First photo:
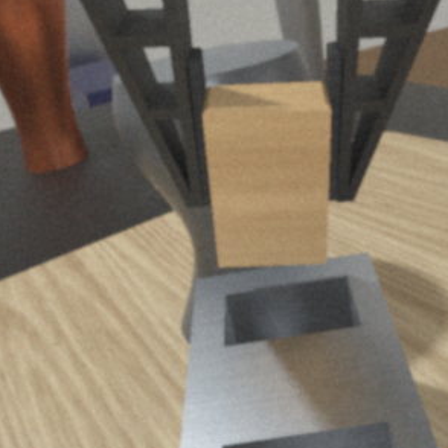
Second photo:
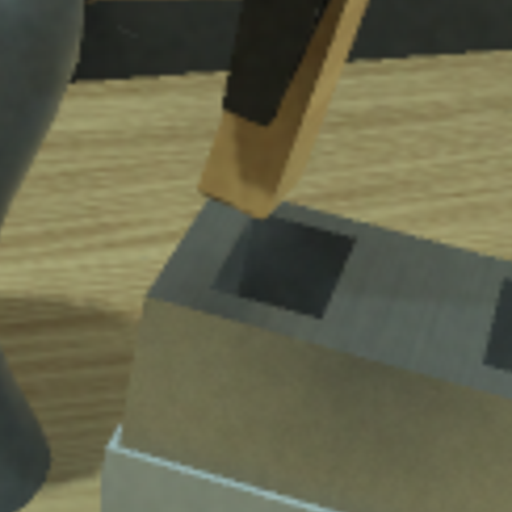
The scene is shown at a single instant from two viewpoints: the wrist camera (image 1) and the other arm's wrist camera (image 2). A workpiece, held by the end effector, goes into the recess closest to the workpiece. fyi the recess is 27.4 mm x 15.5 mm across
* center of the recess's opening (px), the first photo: (288, 309)
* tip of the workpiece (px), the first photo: (271, 251)
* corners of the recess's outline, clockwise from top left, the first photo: (224, 295), (347, 275), (361, 325), (223, 347)
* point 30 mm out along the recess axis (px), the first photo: (265, 185)
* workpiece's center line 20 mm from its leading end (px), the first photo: (268, 174)
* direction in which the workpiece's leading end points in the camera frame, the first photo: [0.05, 0.84, 0.53]
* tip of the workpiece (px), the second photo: (248, 188)
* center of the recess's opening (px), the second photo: (286, 262)
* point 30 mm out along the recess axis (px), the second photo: (327, 65)
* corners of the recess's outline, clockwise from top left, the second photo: (254, 210), (356, 238), (321, 319), (209, 288)
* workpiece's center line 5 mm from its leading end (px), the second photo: (260, 156)
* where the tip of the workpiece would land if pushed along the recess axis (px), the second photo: (235, 253)
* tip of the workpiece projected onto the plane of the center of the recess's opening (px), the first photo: (279, 288)

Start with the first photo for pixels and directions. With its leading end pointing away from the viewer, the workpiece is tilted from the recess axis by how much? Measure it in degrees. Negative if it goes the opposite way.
8

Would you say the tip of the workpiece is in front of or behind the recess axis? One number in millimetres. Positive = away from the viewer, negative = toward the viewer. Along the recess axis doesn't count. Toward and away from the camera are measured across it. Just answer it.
7.0

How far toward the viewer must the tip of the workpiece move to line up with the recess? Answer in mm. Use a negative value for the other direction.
7.0

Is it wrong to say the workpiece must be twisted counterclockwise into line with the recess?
No

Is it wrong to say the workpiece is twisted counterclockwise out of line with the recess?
Yes

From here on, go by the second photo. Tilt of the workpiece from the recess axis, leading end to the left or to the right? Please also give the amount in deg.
8 deg left

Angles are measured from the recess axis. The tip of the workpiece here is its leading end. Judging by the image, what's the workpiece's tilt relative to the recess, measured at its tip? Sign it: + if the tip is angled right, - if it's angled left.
-8°
